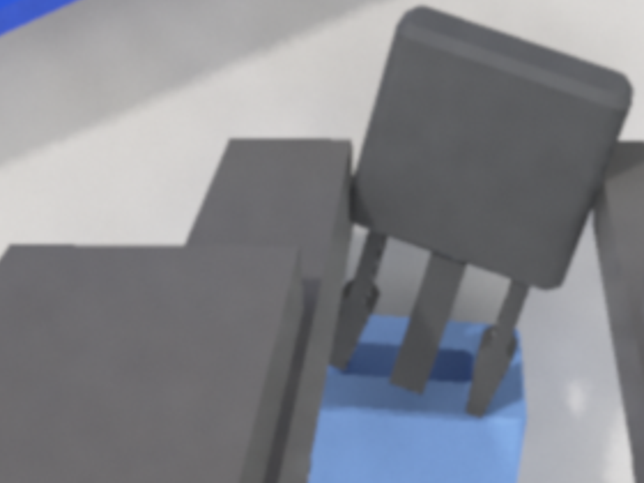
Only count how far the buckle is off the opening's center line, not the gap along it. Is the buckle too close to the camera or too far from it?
Too close

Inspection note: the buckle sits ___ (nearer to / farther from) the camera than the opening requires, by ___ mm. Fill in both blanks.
Nearer to, 5.1 mm

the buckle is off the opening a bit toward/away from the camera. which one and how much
toward, 5.1 mm

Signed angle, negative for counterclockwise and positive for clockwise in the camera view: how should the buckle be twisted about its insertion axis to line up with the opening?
-11.2°

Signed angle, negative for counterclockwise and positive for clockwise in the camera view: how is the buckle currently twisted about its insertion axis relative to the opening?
11.2°

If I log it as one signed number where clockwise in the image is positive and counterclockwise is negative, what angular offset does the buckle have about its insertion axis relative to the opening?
11.2°

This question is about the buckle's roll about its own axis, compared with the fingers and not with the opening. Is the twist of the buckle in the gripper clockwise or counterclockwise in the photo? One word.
clockwise

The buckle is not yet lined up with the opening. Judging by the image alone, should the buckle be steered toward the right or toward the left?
Toward the left

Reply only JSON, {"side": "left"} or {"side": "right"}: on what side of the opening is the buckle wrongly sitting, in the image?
{"side": "right"}

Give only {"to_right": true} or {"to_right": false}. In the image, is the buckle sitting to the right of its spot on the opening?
{"to_right": true}

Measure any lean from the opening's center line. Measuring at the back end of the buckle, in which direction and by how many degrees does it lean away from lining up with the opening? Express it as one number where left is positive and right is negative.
-9.9°

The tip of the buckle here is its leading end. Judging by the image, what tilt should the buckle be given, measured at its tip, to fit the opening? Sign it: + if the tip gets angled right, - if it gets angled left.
9.9°
